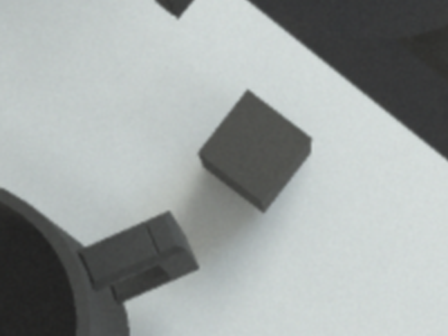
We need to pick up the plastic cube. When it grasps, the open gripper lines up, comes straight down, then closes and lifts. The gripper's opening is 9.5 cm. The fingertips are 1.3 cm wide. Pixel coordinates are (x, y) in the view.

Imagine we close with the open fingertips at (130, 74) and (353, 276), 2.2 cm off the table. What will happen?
It's held firmly, and lifts cleanly.
